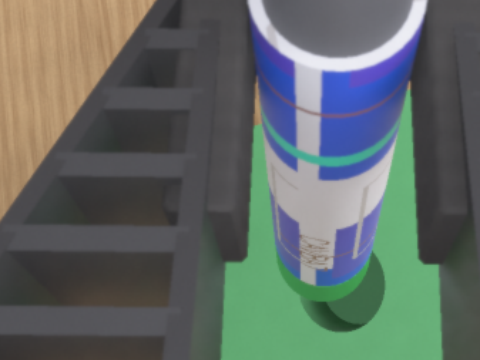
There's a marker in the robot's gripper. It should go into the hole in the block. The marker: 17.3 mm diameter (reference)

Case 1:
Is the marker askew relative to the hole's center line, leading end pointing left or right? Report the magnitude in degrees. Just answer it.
Left, 8°

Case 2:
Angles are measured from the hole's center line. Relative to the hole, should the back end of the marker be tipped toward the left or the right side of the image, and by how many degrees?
Toward the left side, 8 degrees

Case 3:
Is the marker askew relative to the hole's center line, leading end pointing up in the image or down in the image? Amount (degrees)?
Down, 12°

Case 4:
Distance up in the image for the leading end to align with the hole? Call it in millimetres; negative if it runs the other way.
-5.4

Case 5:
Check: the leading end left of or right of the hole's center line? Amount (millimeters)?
Left, 1.0 mm

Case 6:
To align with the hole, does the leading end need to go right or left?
Right

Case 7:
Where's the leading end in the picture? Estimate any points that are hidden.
(323, 252)

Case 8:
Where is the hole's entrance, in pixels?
(341, 283)

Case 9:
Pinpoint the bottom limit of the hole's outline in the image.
(341, 332)

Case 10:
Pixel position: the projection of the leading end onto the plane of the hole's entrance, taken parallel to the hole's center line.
(336, 254)

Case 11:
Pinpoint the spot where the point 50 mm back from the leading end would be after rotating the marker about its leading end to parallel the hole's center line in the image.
(276, 244)

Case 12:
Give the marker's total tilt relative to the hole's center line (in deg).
14°
